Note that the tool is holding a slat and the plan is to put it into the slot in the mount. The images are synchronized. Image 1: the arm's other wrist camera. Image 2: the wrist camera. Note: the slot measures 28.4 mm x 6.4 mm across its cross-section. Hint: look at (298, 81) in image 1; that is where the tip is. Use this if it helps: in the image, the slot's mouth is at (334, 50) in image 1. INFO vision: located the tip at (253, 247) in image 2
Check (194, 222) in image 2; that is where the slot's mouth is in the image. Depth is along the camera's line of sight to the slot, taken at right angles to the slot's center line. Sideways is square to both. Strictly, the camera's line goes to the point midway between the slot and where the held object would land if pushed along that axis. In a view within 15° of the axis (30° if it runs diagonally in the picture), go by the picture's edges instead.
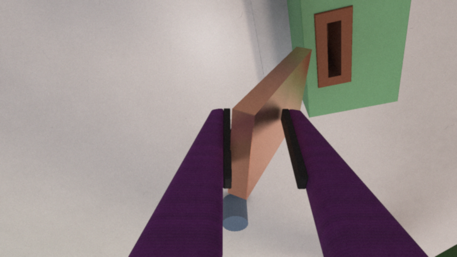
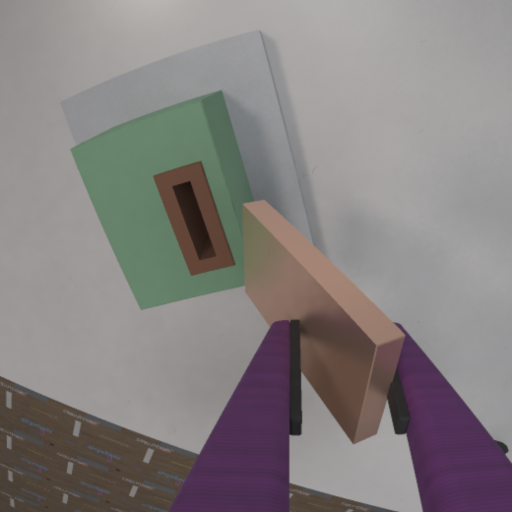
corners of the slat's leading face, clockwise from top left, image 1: (296, 46), (312, 49), (300, 112), (286, 109)
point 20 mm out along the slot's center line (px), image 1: (347, 70)
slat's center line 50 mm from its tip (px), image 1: (252, 141)
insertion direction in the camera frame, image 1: [-0.01, -0.61, 0.79]
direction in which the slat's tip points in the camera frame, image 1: [0.44, -0.47, 0.77]
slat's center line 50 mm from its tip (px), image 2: (352, 365)
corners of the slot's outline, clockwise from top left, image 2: (172, 186), (190, 180), (216, 256), (199, 260)
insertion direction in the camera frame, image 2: [-0.01, -0.61, 0.79]
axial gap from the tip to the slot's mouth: 26.2 mm
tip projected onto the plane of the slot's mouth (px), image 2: (260, 214)
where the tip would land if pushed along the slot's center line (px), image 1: (288, 54)

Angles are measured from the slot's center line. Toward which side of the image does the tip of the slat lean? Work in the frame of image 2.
Left

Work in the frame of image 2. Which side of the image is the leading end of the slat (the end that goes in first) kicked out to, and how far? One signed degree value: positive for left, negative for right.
27°

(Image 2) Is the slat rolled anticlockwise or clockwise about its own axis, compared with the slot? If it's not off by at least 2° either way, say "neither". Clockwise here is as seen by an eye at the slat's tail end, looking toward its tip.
clockwise

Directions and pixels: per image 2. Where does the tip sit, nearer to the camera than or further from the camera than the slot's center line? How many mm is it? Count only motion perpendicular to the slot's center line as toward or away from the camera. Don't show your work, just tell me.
nearer, 10.3 mm

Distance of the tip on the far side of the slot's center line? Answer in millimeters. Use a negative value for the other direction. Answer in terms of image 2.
-10.3
